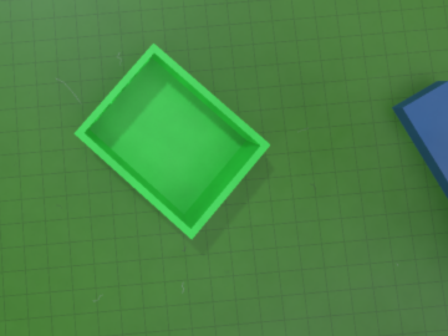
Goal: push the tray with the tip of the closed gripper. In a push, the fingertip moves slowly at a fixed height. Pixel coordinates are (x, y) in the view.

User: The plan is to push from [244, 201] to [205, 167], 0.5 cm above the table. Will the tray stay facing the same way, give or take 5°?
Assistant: Yes
